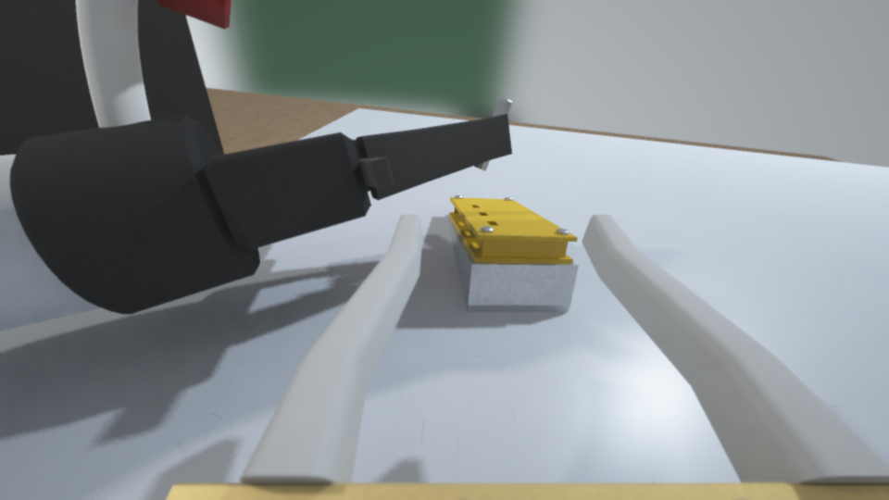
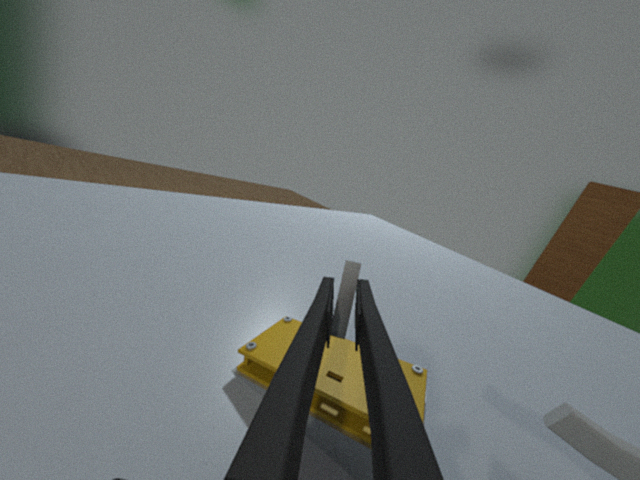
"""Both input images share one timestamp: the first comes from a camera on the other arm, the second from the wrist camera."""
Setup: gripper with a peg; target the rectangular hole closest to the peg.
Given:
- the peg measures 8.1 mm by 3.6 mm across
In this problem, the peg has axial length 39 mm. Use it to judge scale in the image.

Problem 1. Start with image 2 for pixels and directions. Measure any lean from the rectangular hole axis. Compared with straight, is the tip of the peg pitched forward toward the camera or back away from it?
The tip is pitched forward toward the camera.
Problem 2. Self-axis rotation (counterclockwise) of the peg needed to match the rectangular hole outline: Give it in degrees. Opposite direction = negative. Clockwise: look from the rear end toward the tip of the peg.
-20
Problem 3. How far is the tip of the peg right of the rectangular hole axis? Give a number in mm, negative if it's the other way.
-1.7
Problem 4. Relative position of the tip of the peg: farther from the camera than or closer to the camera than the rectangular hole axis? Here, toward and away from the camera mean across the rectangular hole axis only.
closer
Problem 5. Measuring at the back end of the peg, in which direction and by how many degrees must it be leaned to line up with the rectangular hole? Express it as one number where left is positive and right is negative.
+5°
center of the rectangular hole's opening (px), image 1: (483, 214)
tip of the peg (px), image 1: (479, 169)
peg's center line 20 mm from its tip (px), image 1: (492, 134)
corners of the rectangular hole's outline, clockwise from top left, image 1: (477, 212), (485, 212), (489, 215), (481, 215)
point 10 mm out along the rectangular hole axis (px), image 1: (485, 197)
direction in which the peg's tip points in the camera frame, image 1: [-0.34, 0.90, 0.27]
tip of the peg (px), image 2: (336, 336)
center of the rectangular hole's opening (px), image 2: (334, 376)
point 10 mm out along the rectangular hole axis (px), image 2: (336, 360)
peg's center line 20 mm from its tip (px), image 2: (345, 297)
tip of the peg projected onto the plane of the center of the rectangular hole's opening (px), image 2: (330, 381)
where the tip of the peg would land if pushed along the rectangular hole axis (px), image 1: (475, 213)
